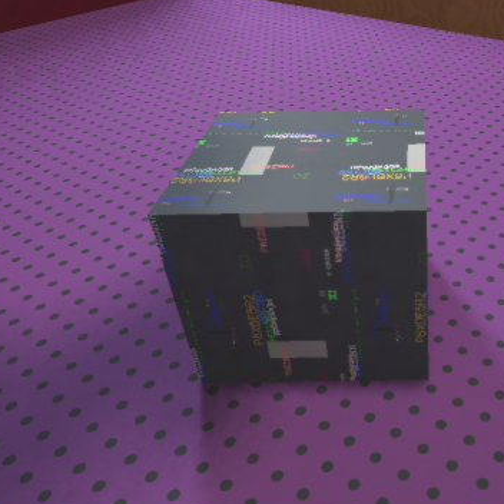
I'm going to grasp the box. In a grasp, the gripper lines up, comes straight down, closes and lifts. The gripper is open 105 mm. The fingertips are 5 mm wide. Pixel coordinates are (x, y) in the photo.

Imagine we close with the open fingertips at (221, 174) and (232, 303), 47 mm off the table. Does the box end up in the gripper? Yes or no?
No
